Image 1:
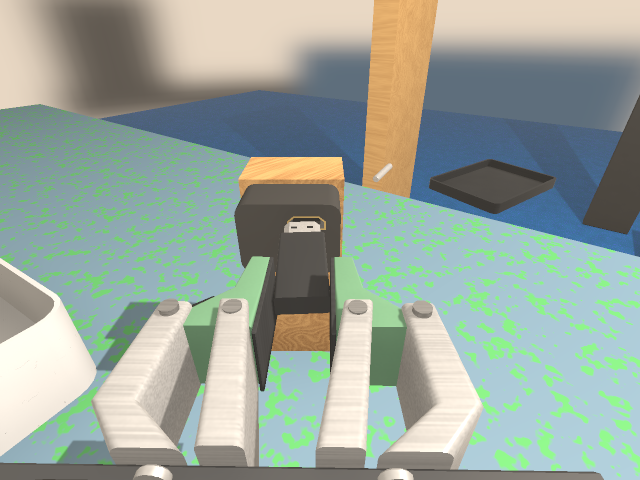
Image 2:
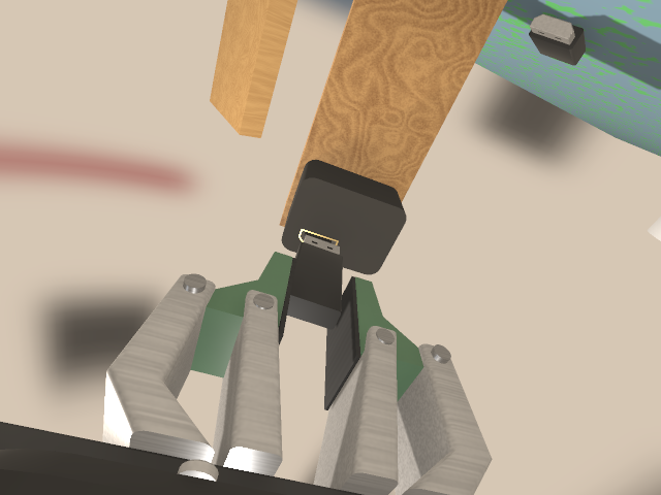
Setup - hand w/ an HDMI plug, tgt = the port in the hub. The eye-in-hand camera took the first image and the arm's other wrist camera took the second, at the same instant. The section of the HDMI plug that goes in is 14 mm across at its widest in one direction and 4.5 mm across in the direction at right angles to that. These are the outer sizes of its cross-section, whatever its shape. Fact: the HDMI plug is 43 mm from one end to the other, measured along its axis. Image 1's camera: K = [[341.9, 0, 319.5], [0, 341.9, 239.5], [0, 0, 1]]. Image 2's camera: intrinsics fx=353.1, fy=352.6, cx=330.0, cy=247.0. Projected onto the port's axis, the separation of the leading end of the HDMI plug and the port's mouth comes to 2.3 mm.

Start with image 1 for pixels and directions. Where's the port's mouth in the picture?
(306, 223)

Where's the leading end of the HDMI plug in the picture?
(302, 226)

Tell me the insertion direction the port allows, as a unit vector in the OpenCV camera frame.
[0.02, -0.52, 0.85]

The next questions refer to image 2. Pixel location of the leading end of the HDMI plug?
(321, 245)

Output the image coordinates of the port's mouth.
(317, 241)

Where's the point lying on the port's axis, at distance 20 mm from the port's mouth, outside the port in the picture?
(315, 270)

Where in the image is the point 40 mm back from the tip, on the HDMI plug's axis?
(311, 306)

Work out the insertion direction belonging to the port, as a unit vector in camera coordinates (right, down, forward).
[0.02, -0.52, 0.85]

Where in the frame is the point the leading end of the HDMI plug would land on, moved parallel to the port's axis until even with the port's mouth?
(321, 242)

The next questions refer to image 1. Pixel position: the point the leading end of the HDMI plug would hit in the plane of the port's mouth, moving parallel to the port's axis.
(302, 223)

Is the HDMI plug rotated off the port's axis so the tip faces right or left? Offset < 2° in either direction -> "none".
Left

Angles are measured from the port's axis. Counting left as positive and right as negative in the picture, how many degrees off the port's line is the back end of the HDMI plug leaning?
-4°

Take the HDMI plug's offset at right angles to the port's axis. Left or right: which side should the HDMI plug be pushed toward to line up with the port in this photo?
right

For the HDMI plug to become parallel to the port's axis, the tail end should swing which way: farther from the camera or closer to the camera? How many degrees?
Closer, 3°

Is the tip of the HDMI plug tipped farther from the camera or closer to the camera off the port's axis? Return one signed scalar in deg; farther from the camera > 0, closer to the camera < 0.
-3
